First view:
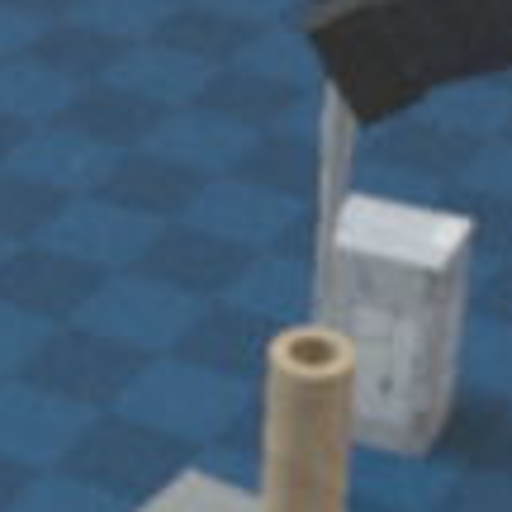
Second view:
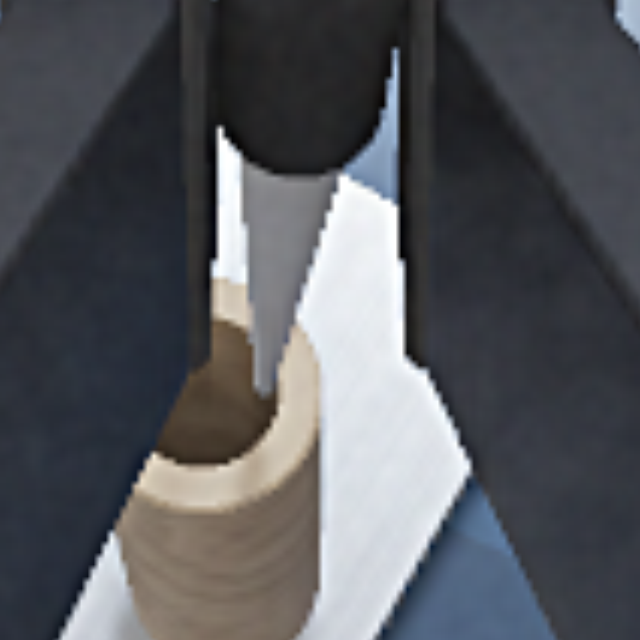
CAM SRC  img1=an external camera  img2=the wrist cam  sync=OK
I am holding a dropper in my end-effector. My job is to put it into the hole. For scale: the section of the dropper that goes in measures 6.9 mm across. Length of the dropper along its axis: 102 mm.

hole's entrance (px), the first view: [313, 351]
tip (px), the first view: [320, 320]
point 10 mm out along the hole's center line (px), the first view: [316, 310]
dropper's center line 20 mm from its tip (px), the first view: [328, 235]
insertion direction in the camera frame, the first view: [-0.01, 0.72, 0.69]
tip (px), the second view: [264, 386]
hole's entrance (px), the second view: [203, 391]
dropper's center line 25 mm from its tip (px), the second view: [277, 278]
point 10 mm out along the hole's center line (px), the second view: [197, 348]
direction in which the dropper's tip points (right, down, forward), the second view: [-0.05, 0.47, 0.88]
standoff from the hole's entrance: 4.8 mm
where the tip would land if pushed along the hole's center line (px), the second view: [265, 405]
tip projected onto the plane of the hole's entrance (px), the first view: [319, 339]
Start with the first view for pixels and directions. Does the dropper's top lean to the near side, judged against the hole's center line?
no
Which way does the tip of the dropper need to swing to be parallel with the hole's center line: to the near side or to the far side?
far side
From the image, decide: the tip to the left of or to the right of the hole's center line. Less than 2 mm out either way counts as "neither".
neither
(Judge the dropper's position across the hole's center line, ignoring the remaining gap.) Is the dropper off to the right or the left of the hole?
It's off to the right.
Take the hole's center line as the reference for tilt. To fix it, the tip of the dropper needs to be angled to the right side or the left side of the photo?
It needs to be angled to the right side.
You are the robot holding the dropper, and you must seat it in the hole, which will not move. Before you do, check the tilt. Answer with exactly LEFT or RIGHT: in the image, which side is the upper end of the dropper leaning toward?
RIGHT
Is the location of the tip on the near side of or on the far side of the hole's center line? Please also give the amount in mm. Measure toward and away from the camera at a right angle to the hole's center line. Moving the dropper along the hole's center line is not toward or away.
4.7 mm to the far side
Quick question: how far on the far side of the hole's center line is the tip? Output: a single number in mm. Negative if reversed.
4.7
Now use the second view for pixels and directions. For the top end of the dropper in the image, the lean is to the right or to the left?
right
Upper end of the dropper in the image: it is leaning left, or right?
right
